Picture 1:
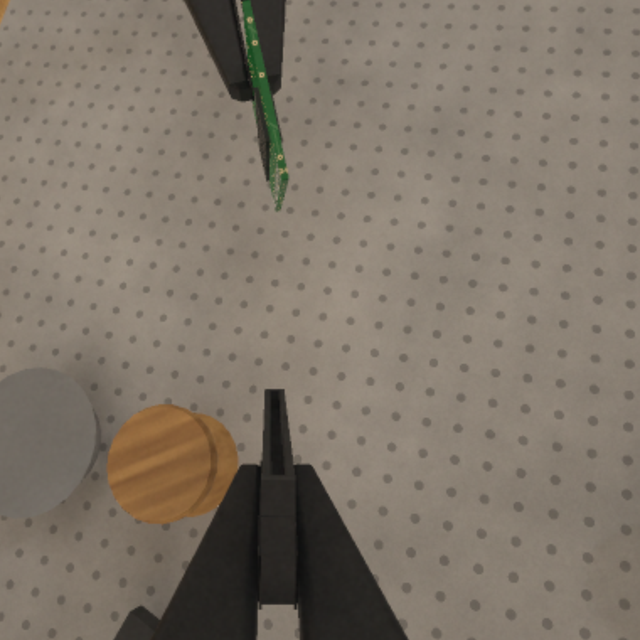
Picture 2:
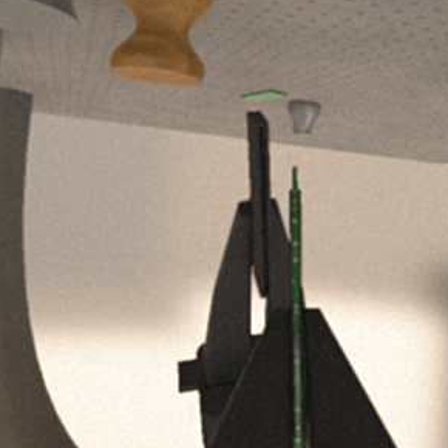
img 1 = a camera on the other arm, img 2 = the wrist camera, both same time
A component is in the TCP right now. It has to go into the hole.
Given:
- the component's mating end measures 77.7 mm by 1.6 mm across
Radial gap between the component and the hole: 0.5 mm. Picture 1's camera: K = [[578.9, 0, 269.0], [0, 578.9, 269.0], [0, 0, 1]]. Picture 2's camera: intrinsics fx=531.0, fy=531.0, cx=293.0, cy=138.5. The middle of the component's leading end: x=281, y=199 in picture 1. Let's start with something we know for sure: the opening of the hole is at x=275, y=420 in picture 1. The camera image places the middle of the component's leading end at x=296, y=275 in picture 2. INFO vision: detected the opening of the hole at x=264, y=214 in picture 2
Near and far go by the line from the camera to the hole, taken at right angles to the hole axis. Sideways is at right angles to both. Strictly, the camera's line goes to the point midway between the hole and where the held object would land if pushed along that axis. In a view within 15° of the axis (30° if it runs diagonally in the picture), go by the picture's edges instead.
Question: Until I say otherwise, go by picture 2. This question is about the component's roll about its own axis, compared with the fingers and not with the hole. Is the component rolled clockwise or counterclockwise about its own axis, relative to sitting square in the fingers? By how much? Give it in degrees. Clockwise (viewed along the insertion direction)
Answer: Clockwise, 0.1 degrees

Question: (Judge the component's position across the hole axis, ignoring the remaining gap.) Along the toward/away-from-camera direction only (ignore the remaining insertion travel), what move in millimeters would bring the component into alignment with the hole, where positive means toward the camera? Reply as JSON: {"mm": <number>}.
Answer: {"mm": -1.9}

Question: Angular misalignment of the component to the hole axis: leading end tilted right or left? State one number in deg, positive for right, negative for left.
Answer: +12.3

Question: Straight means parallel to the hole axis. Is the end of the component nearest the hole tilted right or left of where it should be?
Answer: right
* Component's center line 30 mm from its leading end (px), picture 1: x=256, y=87
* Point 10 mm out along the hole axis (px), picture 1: x=275, y=381
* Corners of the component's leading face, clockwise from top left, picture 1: x=281, y=182, x=289, y=180, x=280, y=210, x=276, y=211
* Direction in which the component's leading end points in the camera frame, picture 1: [0.22, 0.98, 0.02]
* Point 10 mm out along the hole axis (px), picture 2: x=268, y=224
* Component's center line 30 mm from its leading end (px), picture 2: x=296, y=333
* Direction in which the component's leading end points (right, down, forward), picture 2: [0.00, -0.29, 0.96]
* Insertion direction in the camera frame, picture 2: [-0.21, -0.26, 0.94]
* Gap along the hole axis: 57.4 mm
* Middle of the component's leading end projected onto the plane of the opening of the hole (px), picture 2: x=267, y=209
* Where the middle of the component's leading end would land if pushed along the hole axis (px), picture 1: x=281, y=418
